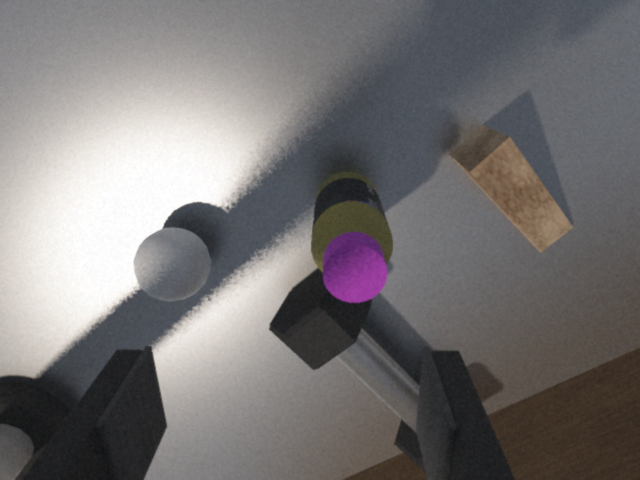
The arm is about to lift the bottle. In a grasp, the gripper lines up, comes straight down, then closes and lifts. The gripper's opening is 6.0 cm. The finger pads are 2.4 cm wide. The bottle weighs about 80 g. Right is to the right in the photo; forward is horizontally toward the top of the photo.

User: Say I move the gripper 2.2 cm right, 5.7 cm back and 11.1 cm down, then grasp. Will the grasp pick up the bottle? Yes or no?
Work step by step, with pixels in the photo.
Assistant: Open fingertips: [295, 325] and [411, 325]
Their height above the table: 7.8 cm
Way in: clear.
Between the pads: nothing. They close 1.3 cm to the side of it.
Answer: No

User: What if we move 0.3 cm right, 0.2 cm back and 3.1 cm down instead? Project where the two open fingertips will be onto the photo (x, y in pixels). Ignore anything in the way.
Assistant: [206, 322] and [407, 322]

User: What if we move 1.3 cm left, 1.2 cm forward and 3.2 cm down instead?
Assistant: [148, 276] and [356, 275]

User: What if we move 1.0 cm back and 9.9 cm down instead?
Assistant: [242, 251] and [376, 251]

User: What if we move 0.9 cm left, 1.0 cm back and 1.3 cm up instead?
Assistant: [101, 462] and [381, 465]
